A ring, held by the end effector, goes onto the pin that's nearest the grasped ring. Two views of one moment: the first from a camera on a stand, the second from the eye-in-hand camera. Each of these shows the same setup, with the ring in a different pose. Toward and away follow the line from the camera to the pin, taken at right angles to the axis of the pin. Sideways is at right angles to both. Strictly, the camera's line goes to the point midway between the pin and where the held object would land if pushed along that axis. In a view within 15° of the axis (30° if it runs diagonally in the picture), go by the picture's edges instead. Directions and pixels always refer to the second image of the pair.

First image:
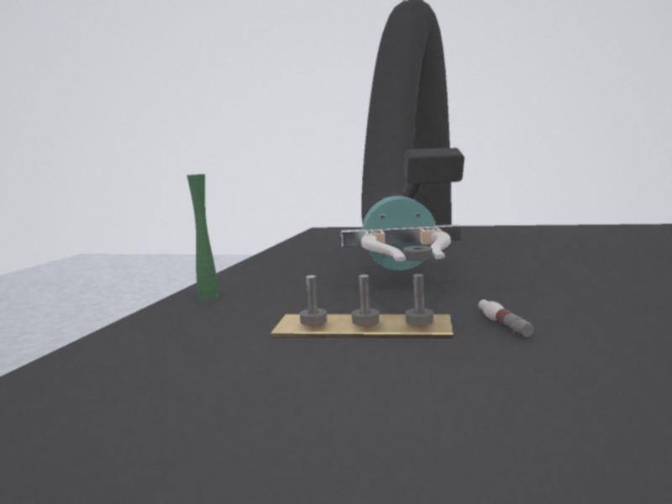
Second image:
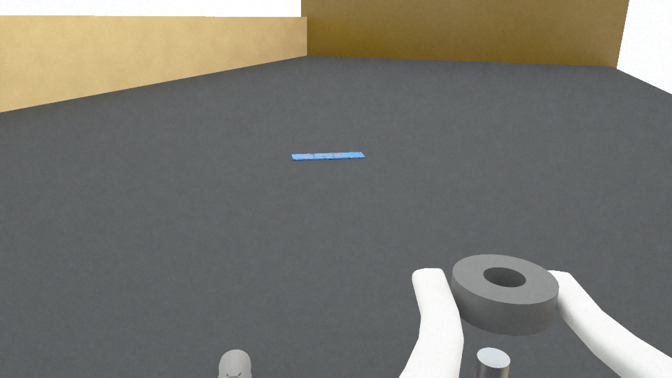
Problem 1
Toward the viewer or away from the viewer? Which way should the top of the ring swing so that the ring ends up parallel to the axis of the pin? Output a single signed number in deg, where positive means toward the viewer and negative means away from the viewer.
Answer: 0
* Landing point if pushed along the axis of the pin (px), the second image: (493, 357)
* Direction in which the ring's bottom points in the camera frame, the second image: [-0.01, 0.95, 0.32]
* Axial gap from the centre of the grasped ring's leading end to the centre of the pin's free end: 14 mm

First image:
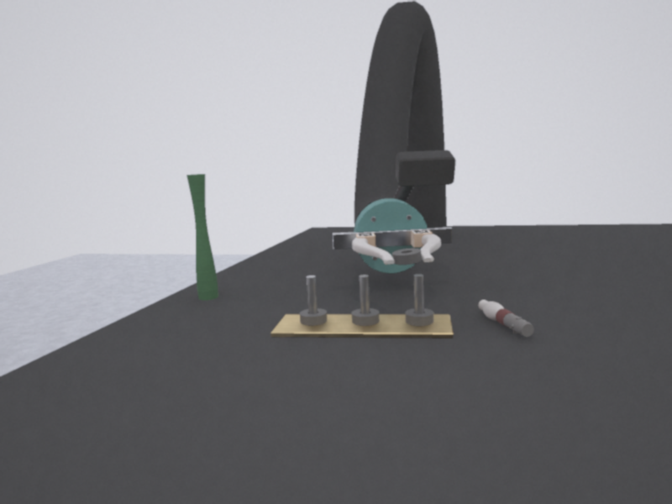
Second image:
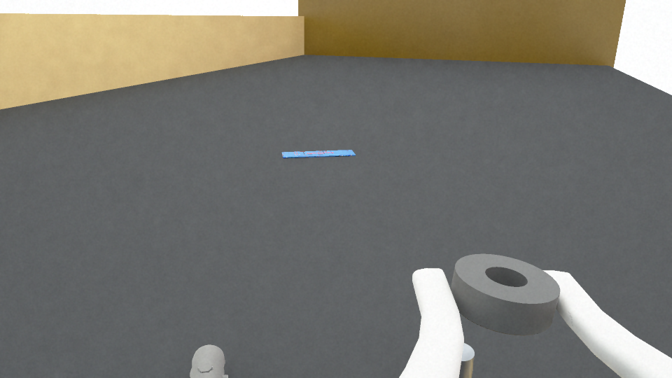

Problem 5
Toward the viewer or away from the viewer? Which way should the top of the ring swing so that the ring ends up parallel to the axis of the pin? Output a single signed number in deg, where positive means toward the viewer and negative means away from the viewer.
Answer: +2
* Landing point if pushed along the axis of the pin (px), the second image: (493, 350)
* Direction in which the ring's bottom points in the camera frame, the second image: [-0.10, 0.94, 0.31]
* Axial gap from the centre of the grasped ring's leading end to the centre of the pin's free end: 12 mm

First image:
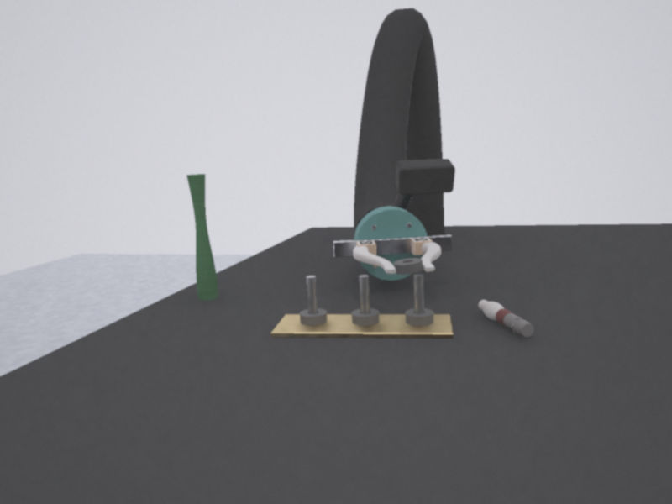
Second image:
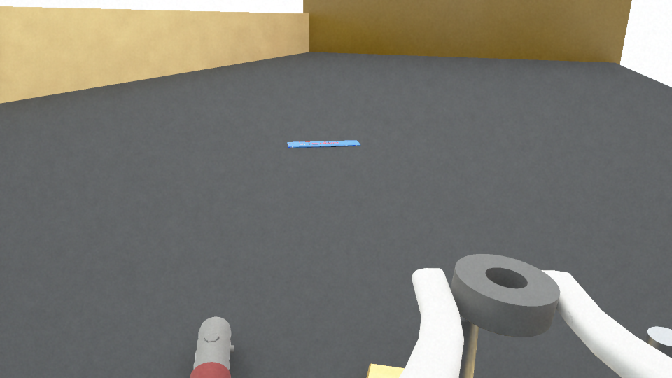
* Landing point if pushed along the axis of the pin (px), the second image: (497, 320)
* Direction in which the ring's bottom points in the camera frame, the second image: [-0.11, 0.94, 0.34]
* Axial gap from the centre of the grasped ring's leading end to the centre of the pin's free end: 3 mm

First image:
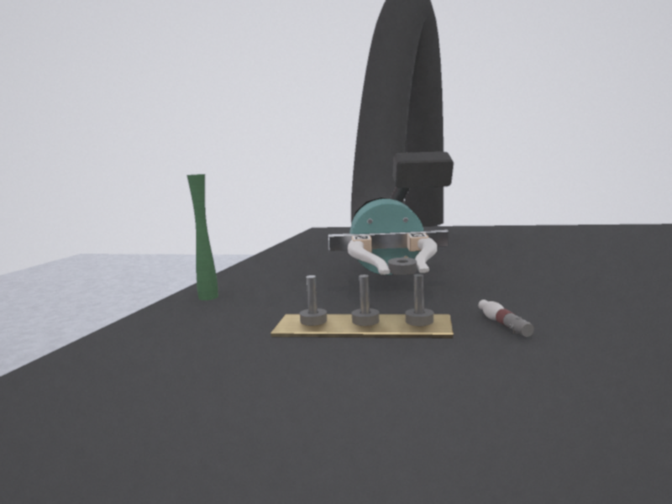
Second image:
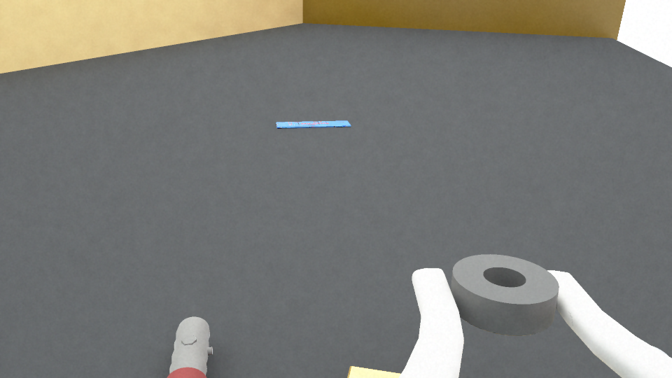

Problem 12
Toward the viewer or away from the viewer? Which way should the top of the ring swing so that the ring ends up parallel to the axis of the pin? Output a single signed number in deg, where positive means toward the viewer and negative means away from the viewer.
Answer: +3
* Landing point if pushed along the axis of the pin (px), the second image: (497, 324)
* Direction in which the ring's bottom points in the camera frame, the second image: [-0.01, 0.95, 0.32]
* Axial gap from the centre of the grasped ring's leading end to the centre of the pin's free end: 5 mm
